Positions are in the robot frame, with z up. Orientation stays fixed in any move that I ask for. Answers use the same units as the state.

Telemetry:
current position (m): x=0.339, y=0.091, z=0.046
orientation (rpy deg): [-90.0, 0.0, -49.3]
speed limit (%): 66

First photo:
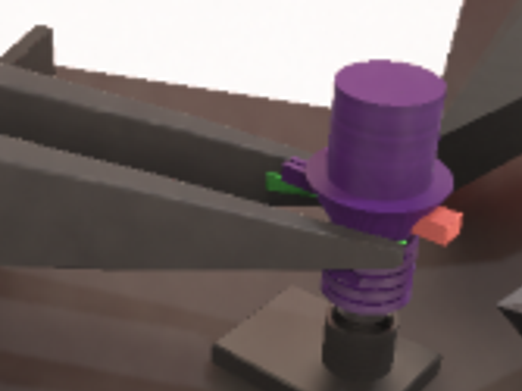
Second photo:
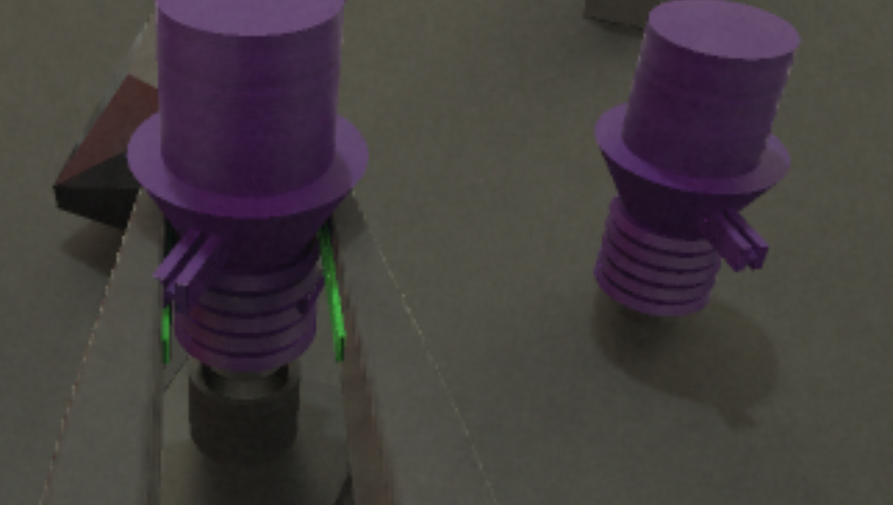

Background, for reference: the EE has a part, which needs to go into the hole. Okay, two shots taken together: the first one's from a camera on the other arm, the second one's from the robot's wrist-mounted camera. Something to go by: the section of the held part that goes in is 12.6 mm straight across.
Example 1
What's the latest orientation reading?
[-90.0, 0.0, -49.3]

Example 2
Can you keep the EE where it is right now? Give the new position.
x=0.339, y=0.091, z=0.046
